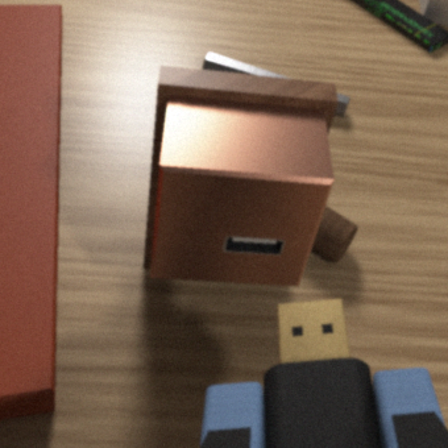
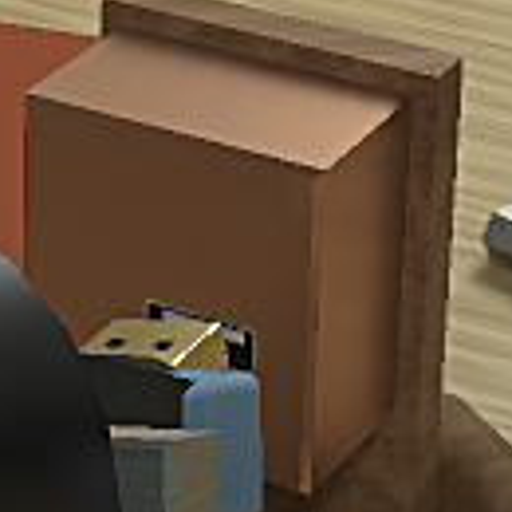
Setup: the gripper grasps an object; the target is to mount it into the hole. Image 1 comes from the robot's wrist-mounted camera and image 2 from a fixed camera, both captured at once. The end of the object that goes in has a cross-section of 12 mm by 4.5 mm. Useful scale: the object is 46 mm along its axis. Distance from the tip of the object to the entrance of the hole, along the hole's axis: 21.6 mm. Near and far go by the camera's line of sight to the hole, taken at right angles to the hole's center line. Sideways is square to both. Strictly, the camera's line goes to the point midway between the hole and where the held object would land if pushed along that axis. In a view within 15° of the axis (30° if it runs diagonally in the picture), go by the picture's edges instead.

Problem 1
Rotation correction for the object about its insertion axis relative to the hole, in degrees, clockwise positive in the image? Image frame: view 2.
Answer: +15
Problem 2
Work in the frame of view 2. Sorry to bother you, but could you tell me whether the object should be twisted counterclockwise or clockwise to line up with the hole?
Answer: Clockwise
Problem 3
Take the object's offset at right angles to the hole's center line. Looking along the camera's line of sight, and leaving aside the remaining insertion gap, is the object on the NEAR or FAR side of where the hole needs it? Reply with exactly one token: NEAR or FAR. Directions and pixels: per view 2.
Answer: NEAR
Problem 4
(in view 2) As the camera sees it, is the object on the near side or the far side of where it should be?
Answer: the near side
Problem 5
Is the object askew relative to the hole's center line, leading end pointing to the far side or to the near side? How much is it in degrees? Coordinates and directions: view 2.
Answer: 0°
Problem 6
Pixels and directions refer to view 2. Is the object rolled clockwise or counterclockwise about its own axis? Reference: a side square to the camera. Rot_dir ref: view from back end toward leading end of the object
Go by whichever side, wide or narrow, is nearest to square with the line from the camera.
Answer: clockwise
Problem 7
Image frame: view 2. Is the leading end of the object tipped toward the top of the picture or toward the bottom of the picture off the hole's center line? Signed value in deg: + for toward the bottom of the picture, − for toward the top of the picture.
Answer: 0
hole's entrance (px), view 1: (254, 245)
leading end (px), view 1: (310, 307)
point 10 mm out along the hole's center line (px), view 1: (254, 286)
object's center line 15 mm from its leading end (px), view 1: (318, 390)
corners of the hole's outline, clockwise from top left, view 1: (227, 237), (283, 240), (279, 254), (224, 250)
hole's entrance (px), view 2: (199, 337)
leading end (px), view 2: (172, 341)
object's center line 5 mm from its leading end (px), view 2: (147, 363)
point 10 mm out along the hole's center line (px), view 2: (153, 378)
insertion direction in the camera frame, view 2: [0.52, -0.31, 0.80]
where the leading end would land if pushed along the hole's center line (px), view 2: (274, 252)
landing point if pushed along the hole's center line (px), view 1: (301, 212)
